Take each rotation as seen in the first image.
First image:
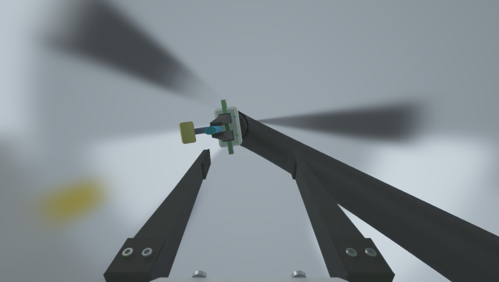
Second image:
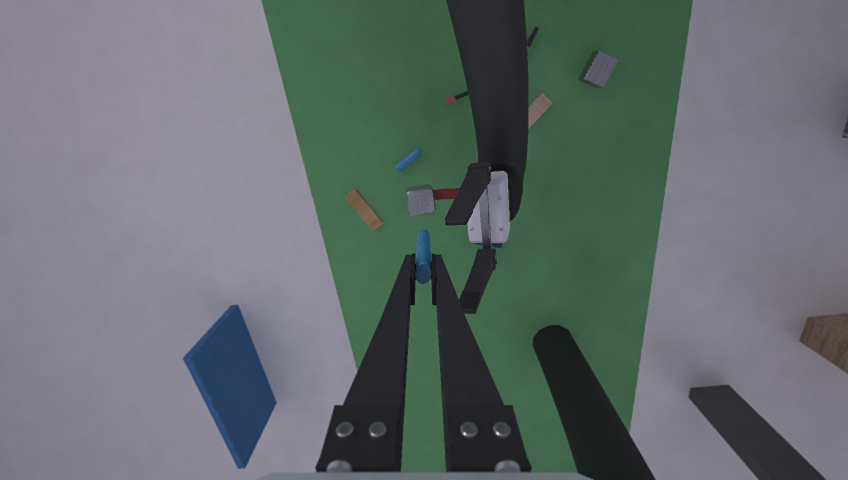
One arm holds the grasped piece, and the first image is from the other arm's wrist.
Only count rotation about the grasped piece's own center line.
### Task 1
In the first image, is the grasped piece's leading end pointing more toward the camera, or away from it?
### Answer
toward

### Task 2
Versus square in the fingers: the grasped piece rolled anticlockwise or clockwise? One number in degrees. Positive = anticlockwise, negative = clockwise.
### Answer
4.9
